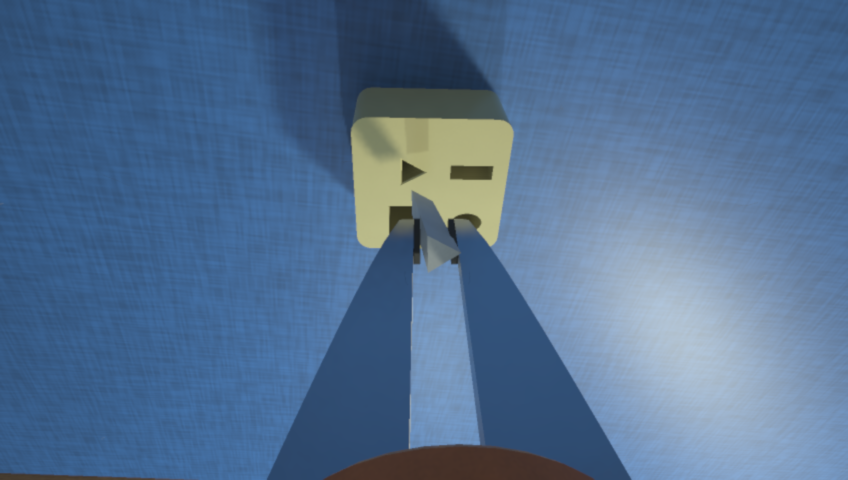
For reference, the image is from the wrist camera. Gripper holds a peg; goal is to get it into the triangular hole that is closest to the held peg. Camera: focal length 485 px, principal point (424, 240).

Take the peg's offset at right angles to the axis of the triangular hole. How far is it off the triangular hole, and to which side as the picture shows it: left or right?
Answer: 4 mm to the right
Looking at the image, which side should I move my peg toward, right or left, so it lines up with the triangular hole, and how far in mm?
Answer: Left, 4 mm
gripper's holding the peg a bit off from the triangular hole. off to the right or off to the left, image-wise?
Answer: to the right
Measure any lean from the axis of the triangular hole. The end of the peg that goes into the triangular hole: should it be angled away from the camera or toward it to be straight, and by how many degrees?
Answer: Toward the camera, 22.2°
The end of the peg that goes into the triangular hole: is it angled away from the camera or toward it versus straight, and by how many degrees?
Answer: Away from the camera, 22.2°
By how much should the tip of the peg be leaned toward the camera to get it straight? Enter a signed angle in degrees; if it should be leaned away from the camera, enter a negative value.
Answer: 22.2°
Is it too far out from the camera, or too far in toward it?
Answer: Too far out from the camera, 9 mm.
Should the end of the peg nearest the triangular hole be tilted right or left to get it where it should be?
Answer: right
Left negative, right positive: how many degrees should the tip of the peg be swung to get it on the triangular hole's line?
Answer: 3.0°
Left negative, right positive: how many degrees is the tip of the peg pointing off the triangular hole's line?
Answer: -3.0°
